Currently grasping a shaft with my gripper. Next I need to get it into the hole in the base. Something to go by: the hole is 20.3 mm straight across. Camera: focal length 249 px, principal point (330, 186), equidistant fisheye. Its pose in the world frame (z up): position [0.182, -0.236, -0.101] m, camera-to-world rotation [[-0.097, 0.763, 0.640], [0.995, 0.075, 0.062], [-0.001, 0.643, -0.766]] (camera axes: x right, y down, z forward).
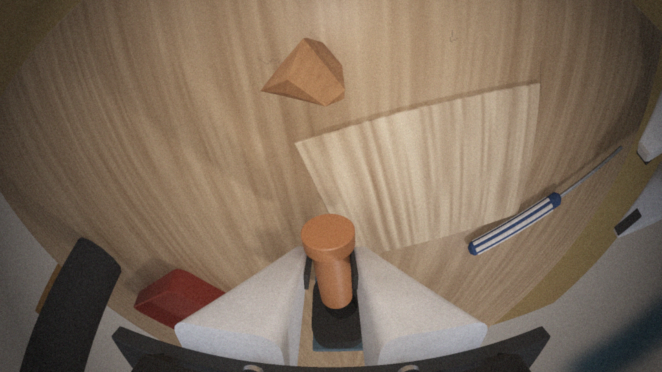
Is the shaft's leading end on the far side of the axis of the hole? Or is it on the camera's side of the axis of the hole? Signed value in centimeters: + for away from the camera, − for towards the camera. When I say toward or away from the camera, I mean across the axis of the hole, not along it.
0.02
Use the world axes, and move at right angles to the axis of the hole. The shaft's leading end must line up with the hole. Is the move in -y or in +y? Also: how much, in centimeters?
0.28 cm +y
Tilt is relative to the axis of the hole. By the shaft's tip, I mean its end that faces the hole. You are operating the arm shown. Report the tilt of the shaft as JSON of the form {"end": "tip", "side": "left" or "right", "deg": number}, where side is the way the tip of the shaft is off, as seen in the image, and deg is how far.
{"end": "tip", "side": "right", "deg": 4}
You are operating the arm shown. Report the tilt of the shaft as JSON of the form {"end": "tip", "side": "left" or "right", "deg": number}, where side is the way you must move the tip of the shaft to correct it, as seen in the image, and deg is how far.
{"end": "tip", "side": "left", "deg": 4}
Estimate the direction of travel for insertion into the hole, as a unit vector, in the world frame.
[0.99, 0.12, 0.00]
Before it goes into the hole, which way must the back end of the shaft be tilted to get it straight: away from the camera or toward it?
The back end must be tilted 8° toward the camera.
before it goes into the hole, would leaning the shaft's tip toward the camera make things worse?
yes
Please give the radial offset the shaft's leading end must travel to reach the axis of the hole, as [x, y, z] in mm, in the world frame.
[-0.4, 2.8, 0.2]
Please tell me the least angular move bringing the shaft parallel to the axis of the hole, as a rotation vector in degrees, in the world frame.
[-1, 8, -4]
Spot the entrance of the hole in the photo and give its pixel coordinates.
(341, 304)
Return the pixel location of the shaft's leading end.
(336, 295)
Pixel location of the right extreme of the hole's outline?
(357, 303)
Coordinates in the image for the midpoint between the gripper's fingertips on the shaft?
(331, 252)
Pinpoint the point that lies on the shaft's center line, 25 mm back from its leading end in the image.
(332, 269)
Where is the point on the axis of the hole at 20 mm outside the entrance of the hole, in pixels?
(341, 290)
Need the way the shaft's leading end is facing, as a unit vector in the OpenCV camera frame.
[0.09, 0.85, 0.53]
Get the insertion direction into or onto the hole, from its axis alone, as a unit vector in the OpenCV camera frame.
[0.03, 0.77, 0.64]
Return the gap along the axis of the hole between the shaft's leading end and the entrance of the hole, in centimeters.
1.28
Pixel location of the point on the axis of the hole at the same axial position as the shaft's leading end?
(341, 295)
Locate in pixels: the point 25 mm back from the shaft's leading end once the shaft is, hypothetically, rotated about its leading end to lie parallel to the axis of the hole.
(336, 275)
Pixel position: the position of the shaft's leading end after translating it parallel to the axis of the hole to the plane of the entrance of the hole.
(336, 303)
